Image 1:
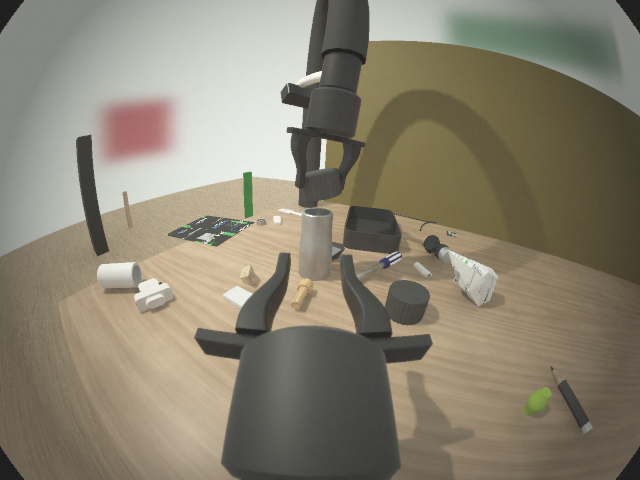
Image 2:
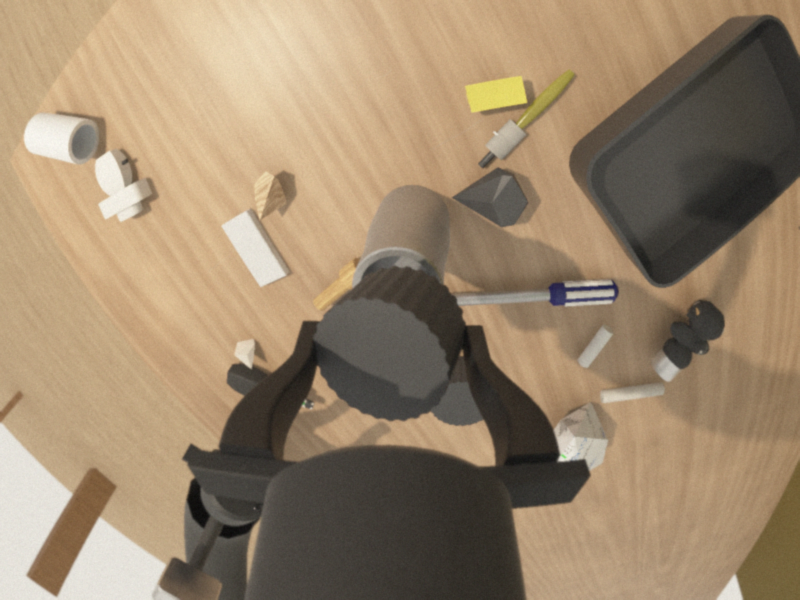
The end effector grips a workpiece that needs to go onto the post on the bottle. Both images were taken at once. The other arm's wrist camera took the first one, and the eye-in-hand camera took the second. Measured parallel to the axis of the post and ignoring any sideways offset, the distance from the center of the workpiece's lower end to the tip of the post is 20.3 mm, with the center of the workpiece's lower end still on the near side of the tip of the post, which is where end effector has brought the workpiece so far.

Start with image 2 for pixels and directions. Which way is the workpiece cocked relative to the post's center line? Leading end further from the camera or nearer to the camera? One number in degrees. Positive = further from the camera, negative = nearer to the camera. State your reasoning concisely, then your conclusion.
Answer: Leading end at (405, 324)
20 mm back along its center line: (386, 352)
If it were straight, that would be at (399, 359)
The difference has a component of 3.5 px nearer to the camera
At about 2.35 px/mm, that's 3.5 / 2.35 = 1.5 mm
Its rear end leans asin(1.5 / 20) = 4° that way, so its leading end points further from the camera
Final answer: 4
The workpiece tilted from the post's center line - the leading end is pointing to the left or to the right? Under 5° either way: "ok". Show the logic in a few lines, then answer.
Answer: Leading end at (405, 324)
20 mm back along its center line: (386, 352)
If it were straight, that would be at (399, 359)
The difference has a component of 14.2 px to the left
At about 3.09 px/mm, that's 14.2 / 3.09 = 4.6 mm
Its rear end leans asin(4.6 / 20) = 13° that way, so its leading end points to the right
Final answer: right
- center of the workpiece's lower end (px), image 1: (323, 195)
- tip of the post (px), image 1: (317, 211)
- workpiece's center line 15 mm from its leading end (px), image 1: (320, 182)
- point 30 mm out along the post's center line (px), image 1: (318, 187)
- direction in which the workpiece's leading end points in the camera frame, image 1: [0.19, 0.89, 0.41]
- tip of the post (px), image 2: (397, 290)
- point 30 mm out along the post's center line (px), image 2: (387, 334)
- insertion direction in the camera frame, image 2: [0.11, -0.52, 0.85]
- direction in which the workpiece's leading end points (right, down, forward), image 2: [0.32, -0.40, 0.86]
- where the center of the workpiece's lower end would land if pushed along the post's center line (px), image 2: (409, 295)
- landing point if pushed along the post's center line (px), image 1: (322, 211)
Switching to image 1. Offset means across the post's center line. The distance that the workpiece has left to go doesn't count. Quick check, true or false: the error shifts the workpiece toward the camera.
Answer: False
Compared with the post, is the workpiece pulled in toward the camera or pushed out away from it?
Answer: Pushed out
